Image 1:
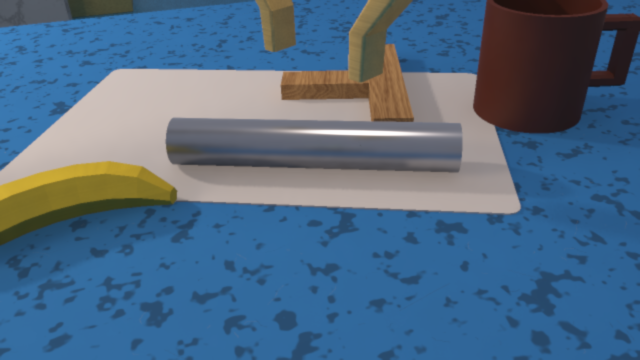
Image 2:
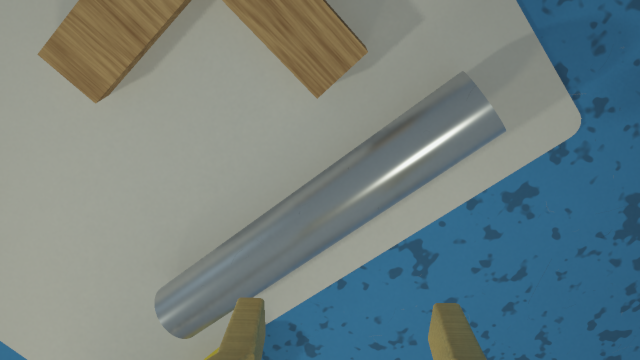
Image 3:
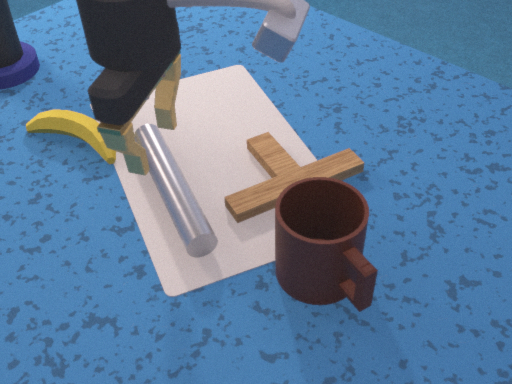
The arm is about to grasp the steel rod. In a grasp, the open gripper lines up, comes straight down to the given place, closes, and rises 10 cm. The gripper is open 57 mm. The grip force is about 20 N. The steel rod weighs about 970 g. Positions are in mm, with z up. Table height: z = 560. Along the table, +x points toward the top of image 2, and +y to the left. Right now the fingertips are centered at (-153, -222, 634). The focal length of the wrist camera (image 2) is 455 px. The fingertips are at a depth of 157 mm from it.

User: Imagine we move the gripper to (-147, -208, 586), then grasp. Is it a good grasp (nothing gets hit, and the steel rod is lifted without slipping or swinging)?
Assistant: No
